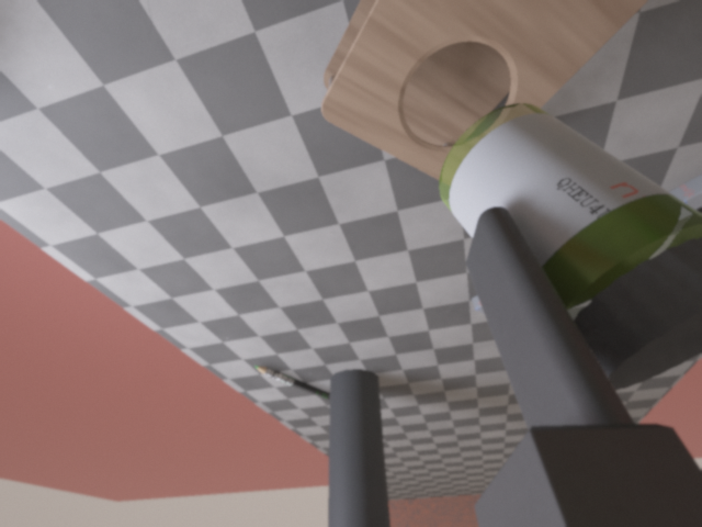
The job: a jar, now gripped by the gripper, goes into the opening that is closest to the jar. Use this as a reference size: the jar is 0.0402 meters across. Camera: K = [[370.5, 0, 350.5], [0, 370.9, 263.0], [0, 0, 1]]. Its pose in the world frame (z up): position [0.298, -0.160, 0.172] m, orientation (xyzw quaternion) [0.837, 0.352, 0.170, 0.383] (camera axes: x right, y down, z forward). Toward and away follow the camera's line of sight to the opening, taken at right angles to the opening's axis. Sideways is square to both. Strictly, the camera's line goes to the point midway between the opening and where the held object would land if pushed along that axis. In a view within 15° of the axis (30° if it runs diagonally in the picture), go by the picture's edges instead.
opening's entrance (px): (456, 100)
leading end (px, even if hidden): (491, 161)
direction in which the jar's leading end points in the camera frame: [-0.31, -0.69, 0.65]
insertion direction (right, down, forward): [-0.02, -0.76, 0.65]
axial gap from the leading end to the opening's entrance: 38.3 mm
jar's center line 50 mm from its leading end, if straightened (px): (544, 280)
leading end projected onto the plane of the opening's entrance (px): (466, 105)
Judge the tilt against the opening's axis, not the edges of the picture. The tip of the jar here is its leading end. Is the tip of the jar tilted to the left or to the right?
The tip is tilted to the left.
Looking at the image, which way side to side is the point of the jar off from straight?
Left
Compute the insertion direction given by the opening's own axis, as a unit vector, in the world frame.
[0.00, 0.00, -1.00]
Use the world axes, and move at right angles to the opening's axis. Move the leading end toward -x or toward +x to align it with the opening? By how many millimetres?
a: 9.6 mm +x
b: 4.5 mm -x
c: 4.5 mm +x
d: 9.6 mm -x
b
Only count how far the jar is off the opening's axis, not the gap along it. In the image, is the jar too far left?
No
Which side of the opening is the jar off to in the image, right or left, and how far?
Right, 2.6 mm
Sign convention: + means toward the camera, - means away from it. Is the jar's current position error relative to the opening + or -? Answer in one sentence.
The error is -.
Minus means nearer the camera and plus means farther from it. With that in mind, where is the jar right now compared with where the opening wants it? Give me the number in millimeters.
+4.1 mm
